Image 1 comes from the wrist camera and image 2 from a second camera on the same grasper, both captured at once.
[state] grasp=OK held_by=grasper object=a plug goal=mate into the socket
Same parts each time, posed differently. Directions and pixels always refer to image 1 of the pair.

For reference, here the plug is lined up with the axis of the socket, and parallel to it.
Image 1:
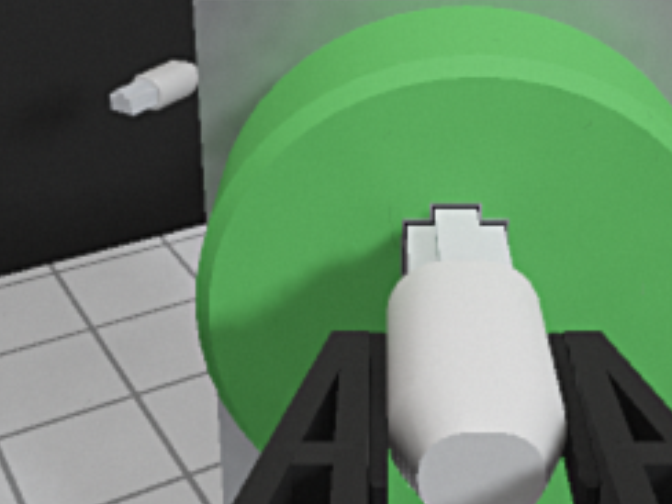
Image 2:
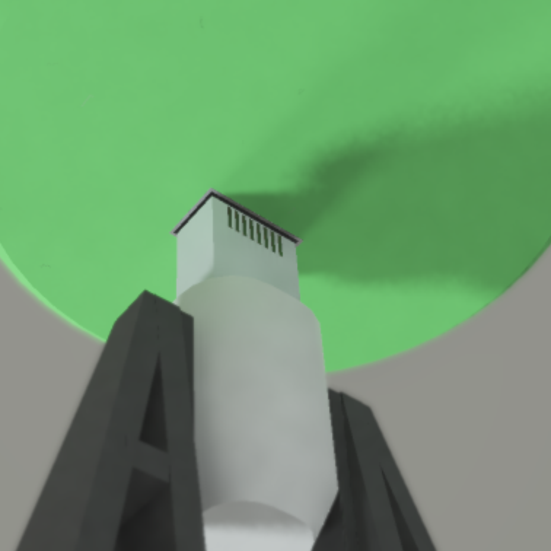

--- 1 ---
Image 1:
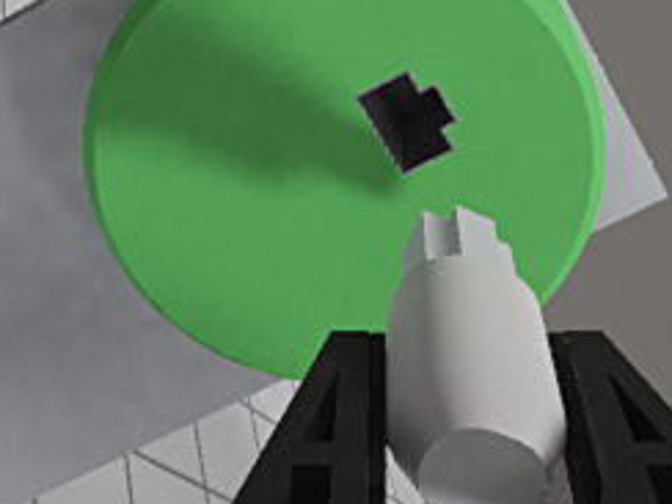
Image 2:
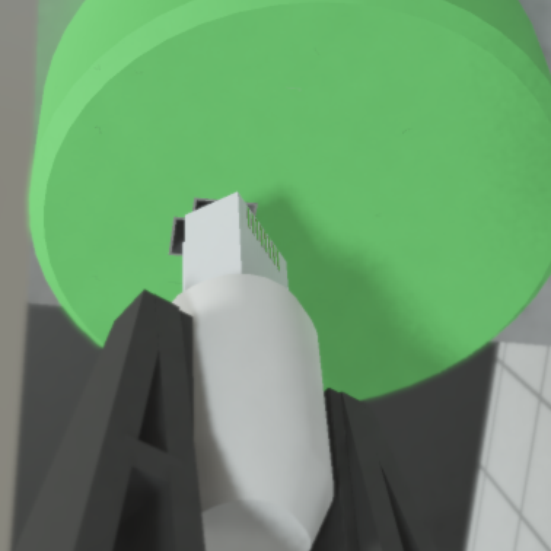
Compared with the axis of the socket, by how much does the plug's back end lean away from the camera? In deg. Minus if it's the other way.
0
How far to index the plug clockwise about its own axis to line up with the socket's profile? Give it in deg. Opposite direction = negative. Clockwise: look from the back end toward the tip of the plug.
+36
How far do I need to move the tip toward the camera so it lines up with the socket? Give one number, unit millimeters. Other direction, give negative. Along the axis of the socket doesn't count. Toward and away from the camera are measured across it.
+11.2
